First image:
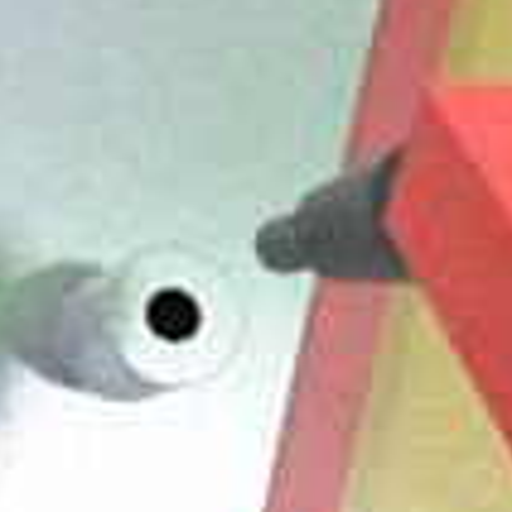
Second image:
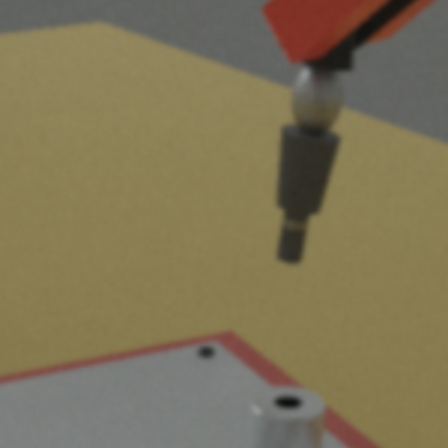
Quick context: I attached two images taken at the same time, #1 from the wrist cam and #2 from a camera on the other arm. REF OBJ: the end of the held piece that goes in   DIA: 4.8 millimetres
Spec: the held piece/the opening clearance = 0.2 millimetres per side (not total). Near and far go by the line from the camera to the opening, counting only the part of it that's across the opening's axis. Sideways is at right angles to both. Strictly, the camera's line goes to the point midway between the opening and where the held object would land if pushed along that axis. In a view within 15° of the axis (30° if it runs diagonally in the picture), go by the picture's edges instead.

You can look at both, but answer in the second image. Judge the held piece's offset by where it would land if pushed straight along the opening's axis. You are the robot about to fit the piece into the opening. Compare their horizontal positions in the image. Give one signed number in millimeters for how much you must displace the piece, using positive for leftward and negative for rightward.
-1.3 mm
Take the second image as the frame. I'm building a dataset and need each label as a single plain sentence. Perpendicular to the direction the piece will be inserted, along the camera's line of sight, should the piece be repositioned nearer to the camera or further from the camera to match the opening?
It should be repositioned nearer to the camera.
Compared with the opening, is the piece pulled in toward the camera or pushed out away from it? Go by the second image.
Pushed out
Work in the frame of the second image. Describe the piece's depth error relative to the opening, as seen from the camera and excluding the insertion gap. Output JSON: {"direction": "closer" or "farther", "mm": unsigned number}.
{"direction": "farther", "mm": 1.2}
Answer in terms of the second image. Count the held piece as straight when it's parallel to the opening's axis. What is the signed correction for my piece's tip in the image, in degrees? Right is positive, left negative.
7°
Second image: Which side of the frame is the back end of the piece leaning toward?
Right
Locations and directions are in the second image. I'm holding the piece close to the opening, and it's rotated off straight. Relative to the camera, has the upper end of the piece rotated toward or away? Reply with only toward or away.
away
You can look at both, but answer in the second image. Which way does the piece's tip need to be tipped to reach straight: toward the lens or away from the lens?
Away from the lens, by 2°.
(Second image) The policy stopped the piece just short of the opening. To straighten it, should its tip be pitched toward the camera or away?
Its tip should be pitched away from the camera.
